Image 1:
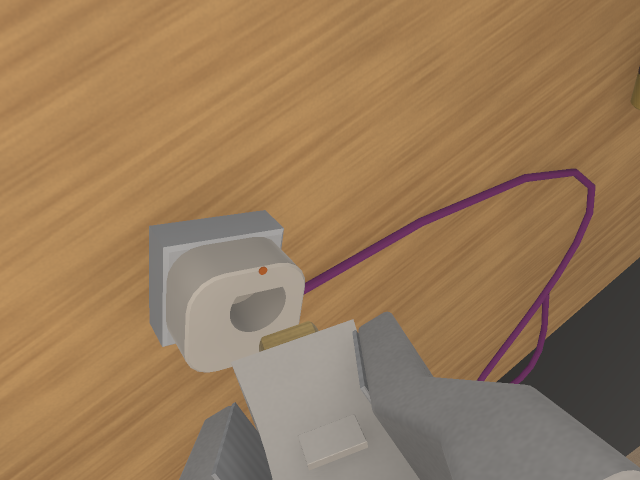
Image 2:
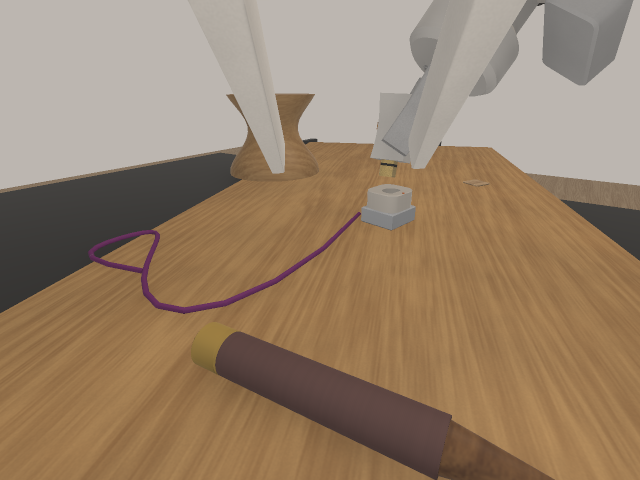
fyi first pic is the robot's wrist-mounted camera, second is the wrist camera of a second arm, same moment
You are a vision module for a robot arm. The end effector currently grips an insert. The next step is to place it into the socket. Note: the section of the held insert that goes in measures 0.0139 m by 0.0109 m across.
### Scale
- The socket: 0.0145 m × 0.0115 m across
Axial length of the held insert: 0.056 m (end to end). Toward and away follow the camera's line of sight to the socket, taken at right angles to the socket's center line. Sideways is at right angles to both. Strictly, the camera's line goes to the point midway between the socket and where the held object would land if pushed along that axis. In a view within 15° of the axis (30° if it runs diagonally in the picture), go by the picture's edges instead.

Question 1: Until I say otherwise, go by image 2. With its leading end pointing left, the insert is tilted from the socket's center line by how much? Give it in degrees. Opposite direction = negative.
5
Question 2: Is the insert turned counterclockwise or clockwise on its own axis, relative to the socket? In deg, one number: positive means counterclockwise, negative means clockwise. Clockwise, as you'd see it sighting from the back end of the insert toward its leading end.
19
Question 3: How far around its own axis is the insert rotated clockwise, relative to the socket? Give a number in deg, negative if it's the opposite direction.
-19
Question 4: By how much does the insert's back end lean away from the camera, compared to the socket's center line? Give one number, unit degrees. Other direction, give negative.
13
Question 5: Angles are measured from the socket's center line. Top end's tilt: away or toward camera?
away
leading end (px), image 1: [288, 340]
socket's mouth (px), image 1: [258, 306]
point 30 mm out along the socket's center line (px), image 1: [327, 393]
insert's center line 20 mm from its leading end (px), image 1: [315, 410]
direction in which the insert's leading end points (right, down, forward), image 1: [-0.31, -0.54, 0.78]
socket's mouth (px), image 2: [391, 190]
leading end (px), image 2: [388, 176]
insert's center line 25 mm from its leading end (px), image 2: [393, 142]
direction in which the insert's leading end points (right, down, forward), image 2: [-0.13, 0.97, 0.20]
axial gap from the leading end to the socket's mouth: 10.7 mm
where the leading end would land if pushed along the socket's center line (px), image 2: [387, 190]
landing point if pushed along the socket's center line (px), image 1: [266, 313]
